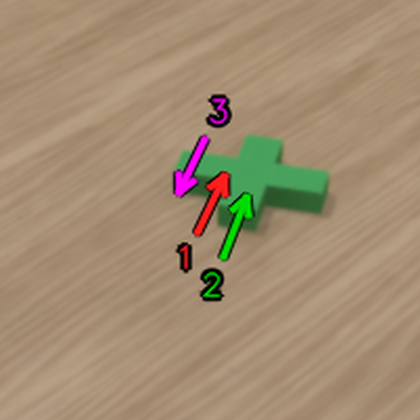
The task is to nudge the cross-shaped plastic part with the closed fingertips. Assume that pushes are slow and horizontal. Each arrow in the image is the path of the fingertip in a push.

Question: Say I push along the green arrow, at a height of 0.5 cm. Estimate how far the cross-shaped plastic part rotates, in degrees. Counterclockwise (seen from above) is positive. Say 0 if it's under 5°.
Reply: 0
